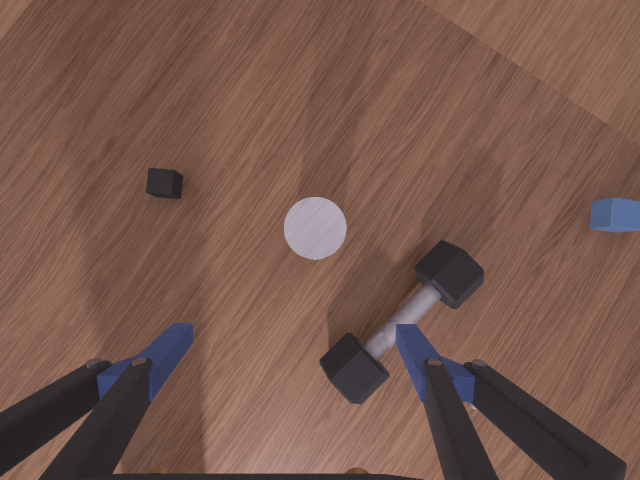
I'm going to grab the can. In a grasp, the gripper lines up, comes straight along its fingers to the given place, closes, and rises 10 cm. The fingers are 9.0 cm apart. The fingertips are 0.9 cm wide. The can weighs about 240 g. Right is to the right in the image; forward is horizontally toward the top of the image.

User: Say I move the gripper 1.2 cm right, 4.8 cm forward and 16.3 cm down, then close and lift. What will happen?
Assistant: It's held firmly, and lifts cleanly.

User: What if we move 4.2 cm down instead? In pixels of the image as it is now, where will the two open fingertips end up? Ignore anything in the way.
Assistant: (218, 318) and (379, 319)

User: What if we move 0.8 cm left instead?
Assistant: (174, 332) and (376, 333)
